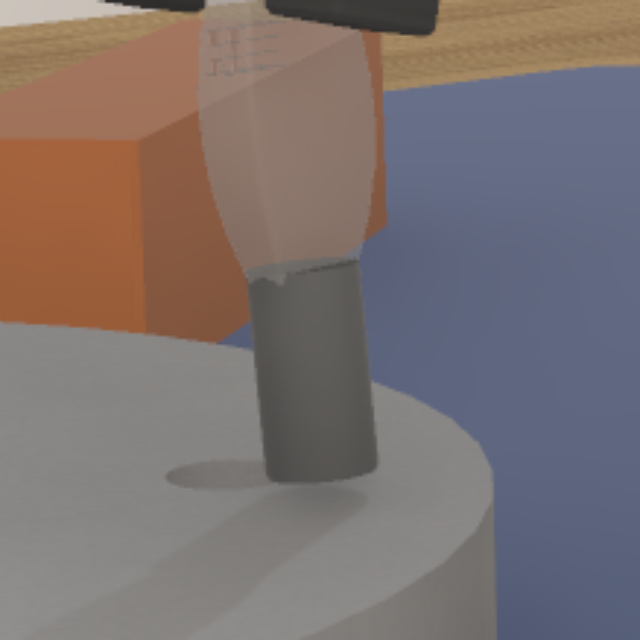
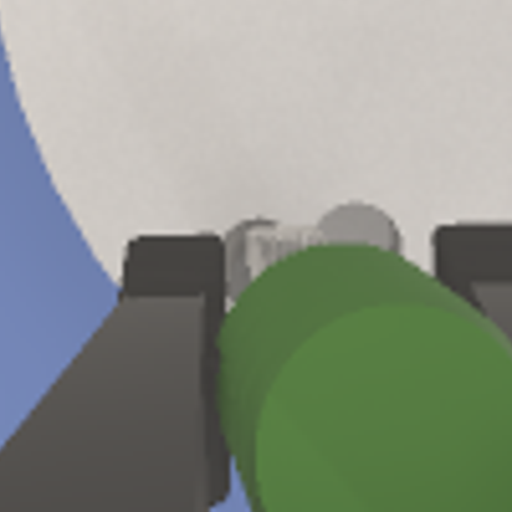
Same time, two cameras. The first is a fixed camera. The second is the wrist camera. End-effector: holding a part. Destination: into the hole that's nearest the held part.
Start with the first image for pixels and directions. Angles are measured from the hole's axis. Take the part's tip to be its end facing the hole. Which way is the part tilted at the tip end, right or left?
Right

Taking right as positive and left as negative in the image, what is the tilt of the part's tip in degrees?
4°

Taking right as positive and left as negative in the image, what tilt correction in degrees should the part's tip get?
-4°

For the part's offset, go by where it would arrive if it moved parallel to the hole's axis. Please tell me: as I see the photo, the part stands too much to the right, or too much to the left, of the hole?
Too much to the right

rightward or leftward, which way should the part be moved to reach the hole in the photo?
leftward

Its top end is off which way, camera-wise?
Away from the camera.

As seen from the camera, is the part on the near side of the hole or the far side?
near

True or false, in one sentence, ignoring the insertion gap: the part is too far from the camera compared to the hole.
False, it is not too far from the camera.

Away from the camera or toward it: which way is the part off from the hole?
toward
